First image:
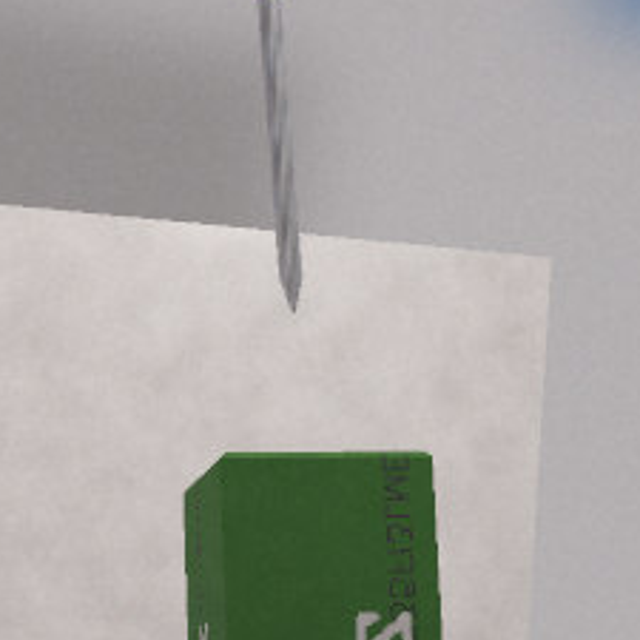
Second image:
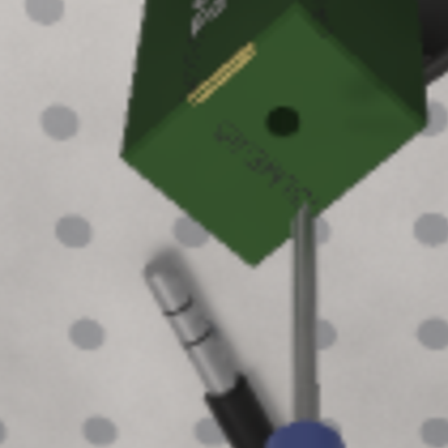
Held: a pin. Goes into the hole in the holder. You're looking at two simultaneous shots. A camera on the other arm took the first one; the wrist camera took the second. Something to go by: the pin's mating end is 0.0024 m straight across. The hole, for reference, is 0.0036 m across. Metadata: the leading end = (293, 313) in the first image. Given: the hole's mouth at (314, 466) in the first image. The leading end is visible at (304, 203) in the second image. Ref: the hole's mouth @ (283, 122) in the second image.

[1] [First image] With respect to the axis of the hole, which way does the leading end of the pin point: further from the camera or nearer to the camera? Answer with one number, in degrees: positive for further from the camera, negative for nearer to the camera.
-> -1
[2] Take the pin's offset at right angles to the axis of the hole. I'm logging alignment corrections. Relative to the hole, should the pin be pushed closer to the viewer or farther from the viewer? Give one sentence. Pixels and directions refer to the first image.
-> It should be pushed farther from the viewer.
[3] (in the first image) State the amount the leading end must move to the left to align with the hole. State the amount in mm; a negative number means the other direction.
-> -1
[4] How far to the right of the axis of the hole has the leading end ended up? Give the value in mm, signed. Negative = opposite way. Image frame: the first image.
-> -1
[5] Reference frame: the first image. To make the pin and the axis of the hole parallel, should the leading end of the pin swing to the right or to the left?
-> left
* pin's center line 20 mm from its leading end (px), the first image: (278, 126)
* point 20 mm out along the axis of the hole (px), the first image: (306, 276)
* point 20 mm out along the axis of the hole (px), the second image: (280, 224)
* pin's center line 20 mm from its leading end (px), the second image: (305, 325)
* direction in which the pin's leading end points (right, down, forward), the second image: [-0.02, -0.60, 0.80]
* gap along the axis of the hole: 16 mm
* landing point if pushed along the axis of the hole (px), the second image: (304, 125)
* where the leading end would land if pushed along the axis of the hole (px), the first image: (300, 464)
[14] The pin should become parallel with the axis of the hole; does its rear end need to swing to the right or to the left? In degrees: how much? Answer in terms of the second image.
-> 0°
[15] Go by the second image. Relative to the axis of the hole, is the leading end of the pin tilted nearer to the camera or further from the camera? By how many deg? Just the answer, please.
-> nearer, 2°
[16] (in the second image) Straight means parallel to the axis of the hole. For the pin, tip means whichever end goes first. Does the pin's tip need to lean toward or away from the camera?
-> It needs to lean away from the camera.
